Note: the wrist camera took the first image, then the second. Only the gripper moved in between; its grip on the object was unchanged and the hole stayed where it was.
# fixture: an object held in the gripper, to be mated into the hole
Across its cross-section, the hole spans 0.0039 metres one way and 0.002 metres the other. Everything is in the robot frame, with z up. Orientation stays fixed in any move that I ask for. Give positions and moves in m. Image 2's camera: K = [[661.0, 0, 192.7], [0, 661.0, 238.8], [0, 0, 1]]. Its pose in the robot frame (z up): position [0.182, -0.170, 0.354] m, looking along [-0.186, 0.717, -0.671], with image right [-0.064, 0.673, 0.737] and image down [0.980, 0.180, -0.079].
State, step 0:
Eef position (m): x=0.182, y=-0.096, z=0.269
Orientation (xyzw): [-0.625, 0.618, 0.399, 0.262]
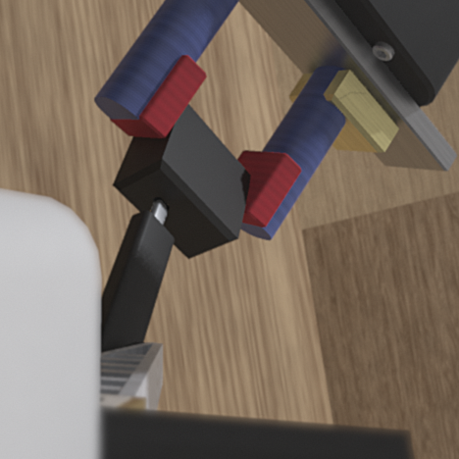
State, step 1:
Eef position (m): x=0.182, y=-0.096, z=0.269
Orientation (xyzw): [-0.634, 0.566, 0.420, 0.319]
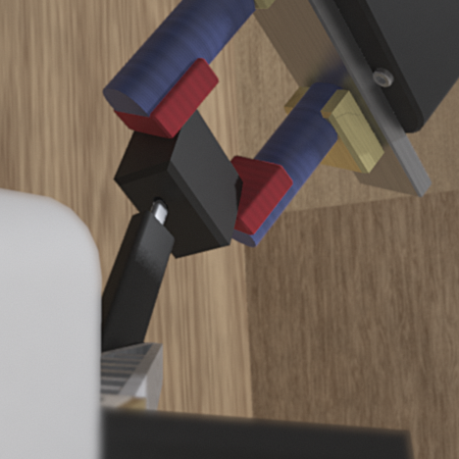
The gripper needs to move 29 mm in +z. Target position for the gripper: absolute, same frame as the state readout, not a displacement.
x=0.182, y=-0.096, z=0.298
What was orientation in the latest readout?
[-0.634, 0.566, 0.420, 0.319]
